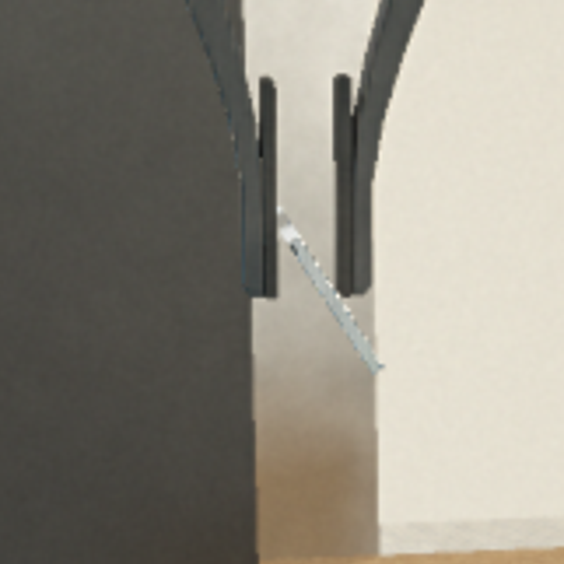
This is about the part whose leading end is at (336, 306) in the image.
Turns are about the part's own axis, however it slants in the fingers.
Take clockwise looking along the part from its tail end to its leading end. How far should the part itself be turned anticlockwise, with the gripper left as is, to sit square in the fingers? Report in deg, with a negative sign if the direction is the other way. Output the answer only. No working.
32
